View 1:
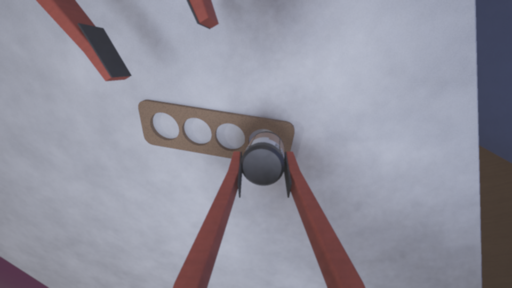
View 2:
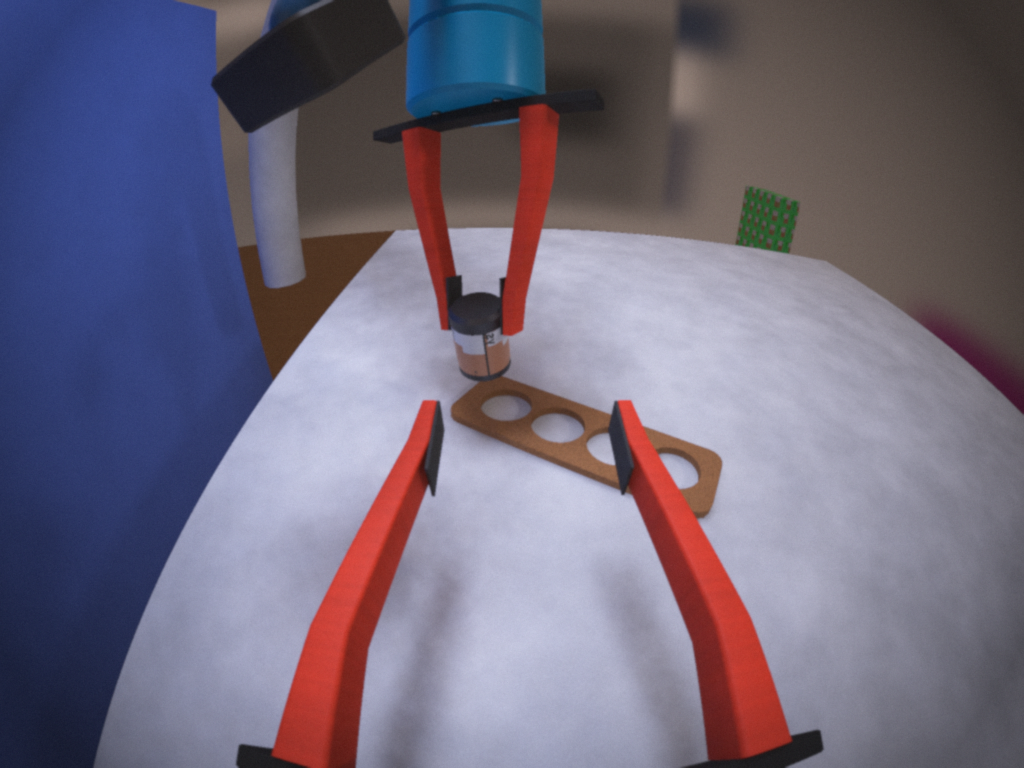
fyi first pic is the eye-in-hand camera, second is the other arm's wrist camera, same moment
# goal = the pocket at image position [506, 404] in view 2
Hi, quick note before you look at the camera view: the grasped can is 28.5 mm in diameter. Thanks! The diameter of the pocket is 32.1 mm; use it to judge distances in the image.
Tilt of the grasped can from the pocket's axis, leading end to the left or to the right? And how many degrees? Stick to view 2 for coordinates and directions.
5° right
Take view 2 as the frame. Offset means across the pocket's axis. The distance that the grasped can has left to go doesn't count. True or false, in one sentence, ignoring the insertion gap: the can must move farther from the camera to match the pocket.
True, it must move farther from the camera.
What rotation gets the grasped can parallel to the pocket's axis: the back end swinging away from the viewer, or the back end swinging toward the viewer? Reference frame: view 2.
Away
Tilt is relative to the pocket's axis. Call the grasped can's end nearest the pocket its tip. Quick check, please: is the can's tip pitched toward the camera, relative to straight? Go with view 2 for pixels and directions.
No
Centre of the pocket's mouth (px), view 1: (263, 143)
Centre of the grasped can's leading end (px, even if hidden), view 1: (266, 147)
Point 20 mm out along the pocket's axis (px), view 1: (261, 153)
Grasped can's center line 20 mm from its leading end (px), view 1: (264, 155)
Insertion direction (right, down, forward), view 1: [0.14, -0.47, 0.87]
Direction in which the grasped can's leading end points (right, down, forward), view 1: [0.13, -0.30, 0.95]
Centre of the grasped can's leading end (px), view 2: (485, 366)
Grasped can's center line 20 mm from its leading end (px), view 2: (481, 337)
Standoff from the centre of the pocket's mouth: 34.5 mm
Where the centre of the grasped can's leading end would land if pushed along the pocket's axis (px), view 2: (486, 415)
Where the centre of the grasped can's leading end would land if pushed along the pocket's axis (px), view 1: (270, 130)
